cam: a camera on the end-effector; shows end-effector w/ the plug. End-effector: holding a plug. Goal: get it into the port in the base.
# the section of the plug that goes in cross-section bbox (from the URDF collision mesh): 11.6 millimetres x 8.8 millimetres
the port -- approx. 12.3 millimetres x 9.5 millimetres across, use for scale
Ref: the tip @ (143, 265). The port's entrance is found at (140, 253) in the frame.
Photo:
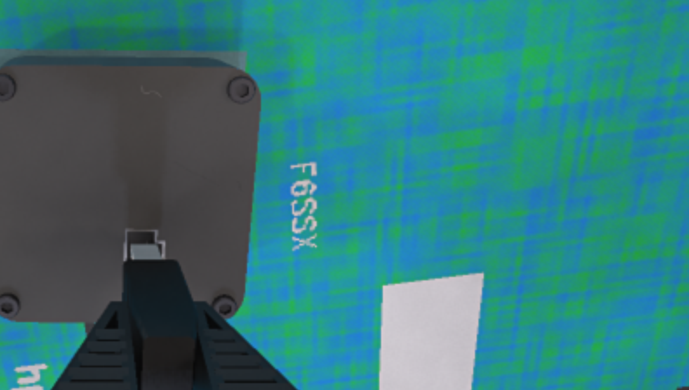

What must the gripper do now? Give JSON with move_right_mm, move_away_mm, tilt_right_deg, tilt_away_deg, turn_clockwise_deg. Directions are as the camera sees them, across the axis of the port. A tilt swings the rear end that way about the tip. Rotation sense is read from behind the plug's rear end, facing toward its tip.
{"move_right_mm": 0.1, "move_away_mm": -0.1, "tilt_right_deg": 0, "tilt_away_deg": 0, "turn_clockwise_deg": 0}
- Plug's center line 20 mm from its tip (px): (152, 304)
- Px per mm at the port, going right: 3.8
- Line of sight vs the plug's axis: 26°
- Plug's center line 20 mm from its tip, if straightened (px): (152, 304)
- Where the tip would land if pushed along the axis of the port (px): (140, 253)
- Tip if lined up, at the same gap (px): (143, 264)
